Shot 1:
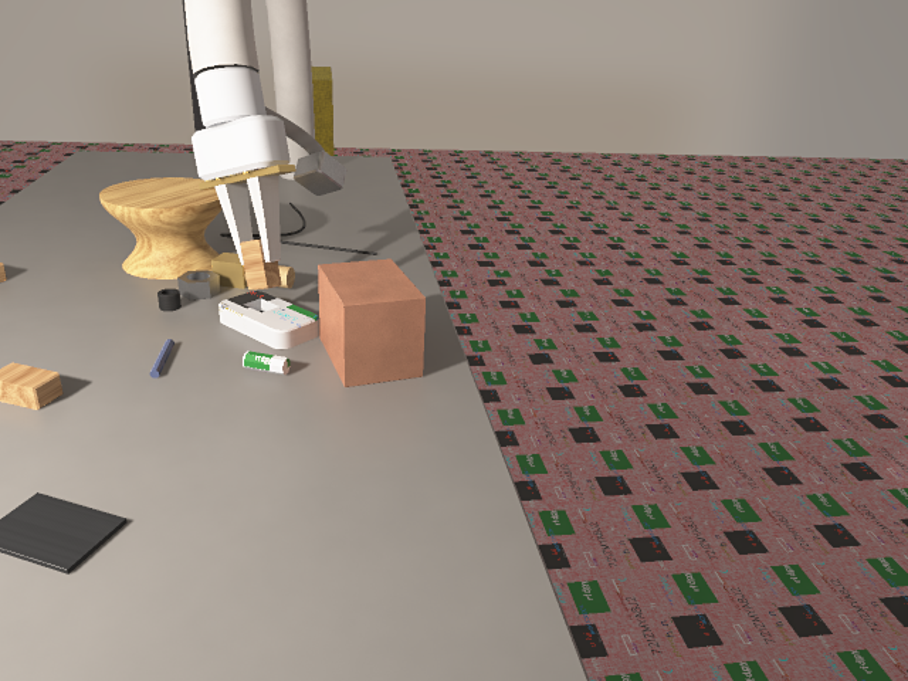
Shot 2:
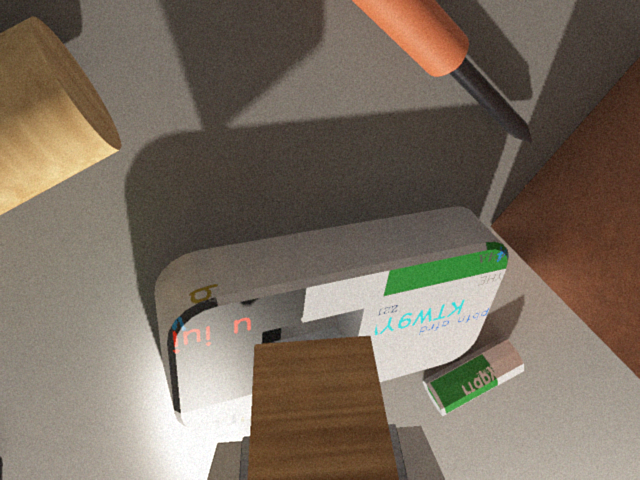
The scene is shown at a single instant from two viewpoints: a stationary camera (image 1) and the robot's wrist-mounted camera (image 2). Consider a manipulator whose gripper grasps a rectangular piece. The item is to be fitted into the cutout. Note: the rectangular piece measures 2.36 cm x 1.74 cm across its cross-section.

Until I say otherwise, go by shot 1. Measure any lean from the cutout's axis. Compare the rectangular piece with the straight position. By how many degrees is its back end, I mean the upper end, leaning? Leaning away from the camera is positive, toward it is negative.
+19°
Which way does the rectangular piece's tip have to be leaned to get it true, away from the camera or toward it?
Away
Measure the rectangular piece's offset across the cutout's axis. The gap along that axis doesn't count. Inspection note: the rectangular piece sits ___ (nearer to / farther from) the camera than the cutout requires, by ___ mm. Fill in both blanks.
Farther from, 9.6 mm
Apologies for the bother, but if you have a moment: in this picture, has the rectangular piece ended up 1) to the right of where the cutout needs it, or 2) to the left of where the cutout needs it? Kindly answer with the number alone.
1
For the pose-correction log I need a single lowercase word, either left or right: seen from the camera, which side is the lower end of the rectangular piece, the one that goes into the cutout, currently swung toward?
right
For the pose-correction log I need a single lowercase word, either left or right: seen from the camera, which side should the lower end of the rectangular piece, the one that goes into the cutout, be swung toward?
left
